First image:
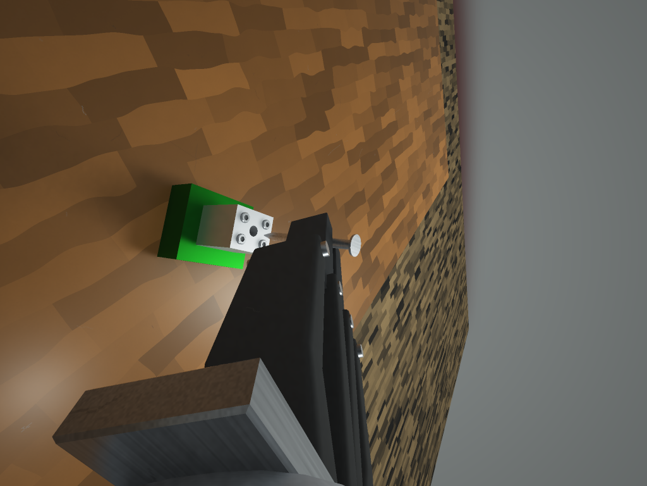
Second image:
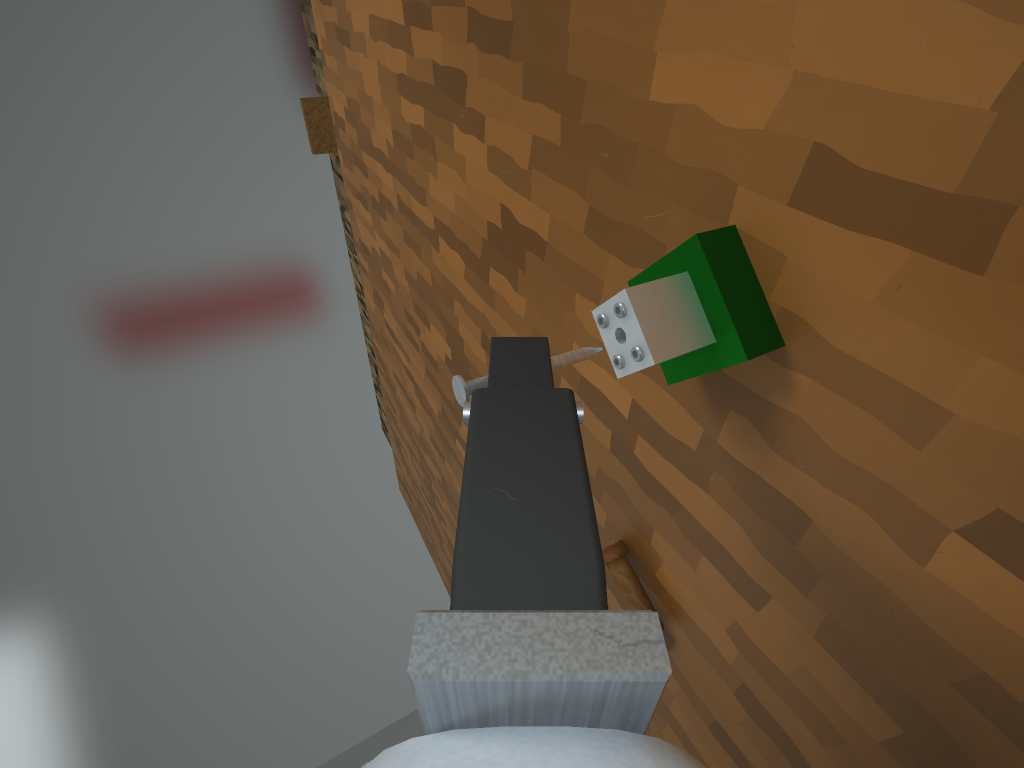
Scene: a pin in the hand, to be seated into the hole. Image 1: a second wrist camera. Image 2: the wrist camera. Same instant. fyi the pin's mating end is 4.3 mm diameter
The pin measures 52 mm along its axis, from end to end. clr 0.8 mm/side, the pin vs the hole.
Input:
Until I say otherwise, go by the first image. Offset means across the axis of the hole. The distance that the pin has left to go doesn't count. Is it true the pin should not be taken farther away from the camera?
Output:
No

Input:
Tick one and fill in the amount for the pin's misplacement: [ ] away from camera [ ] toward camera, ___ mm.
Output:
Toward camera, 3 mm

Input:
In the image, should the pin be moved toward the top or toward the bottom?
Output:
Top

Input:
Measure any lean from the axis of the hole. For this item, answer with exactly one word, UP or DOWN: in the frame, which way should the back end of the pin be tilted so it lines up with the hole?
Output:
UP
